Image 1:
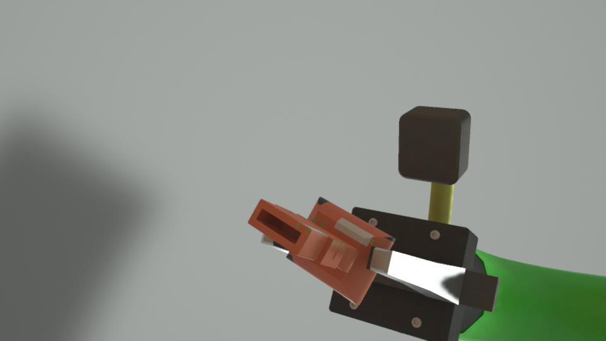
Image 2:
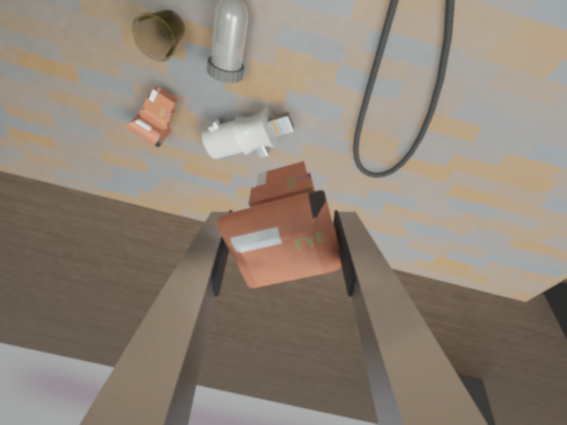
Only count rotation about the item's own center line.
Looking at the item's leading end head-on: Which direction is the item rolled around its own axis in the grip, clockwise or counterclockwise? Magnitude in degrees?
17 degrees clockwise
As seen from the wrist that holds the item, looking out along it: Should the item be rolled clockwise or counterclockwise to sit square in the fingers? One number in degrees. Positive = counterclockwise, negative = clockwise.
-17
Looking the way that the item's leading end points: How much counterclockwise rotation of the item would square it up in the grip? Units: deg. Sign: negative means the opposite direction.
-17
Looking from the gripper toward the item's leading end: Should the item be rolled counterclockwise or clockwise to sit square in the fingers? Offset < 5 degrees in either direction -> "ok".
Clockwise
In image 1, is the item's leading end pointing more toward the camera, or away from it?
Toward
